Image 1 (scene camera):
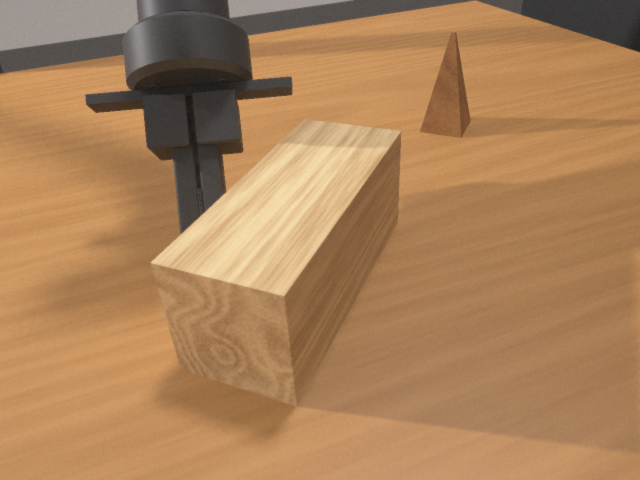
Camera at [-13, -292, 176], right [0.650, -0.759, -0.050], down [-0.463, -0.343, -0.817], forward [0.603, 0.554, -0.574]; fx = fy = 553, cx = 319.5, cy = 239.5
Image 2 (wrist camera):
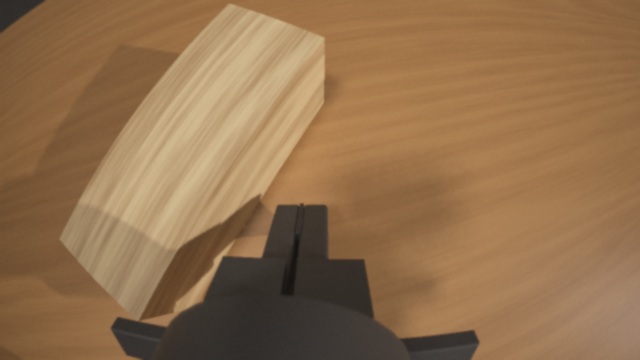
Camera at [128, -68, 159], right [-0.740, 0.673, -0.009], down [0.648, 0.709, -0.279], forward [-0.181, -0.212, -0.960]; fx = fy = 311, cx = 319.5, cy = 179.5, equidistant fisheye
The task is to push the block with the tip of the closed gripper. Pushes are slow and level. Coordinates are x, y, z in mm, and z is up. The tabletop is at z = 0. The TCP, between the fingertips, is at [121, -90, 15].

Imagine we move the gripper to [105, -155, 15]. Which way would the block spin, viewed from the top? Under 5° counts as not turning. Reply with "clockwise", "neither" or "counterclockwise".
counterclockwise

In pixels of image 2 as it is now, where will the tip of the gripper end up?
[246, 112]

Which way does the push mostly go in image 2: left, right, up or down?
up

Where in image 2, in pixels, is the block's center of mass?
[202, 158]
